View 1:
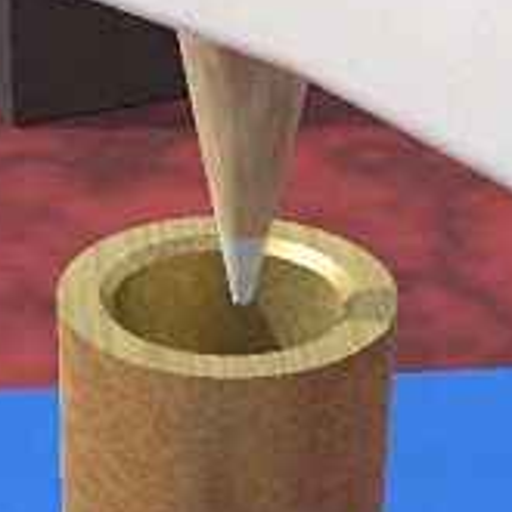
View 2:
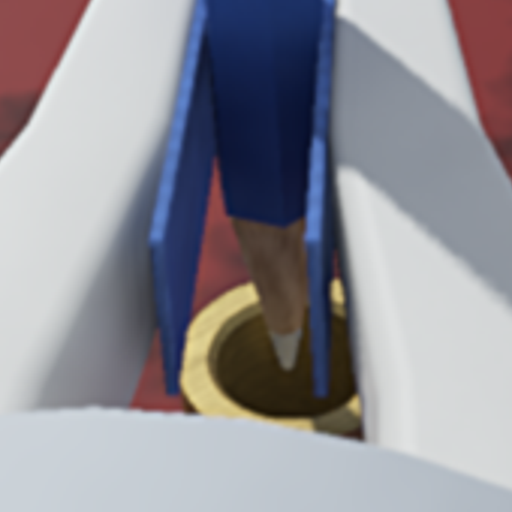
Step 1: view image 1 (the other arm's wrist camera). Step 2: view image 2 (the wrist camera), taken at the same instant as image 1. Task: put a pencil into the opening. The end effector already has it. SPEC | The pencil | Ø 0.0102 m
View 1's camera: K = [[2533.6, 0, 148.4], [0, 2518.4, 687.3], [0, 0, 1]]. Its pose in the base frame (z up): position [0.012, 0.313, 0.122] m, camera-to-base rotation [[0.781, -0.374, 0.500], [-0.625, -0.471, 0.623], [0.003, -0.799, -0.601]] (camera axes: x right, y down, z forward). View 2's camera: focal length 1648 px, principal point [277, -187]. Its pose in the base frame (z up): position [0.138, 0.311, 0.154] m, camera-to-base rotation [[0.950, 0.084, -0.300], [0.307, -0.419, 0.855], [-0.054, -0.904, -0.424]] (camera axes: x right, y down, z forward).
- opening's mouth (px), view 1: [227, 292]
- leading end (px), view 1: [242, 299]
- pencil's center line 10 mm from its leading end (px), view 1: [246, 144]
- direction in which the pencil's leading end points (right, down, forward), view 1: [0.00, 0.80, 0.60]
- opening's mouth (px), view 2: [293, 354]
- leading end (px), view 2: [287, 364]
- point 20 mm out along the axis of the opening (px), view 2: [281, 169]
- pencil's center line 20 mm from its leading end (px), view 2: [274, 178]
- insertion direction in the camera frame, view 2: [0.05, 0.90, 0.42]
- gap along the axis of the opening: 0 mm
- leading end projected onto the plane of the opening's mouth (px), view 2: [287, 365]
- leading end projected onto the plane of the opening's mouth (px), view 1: [242, 302]
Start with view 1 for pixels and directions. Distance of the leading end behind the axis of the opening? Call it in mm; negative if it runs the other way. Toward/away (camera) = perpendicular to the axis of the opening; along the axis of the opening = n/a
-1
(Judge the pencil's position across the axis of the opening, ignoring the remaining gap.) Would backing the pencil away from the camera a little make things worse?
No
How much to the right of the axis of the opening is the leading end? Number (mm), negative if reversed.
1
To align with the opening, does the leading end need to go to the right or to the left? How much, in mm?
1 mm left
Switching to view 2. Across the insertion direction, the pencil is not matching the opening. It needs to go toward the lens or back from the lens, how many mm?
Back from the lens, 1 mm.
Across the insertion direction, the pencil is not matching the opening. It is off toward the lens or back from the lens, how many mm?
Toward the lens, 1 mm.
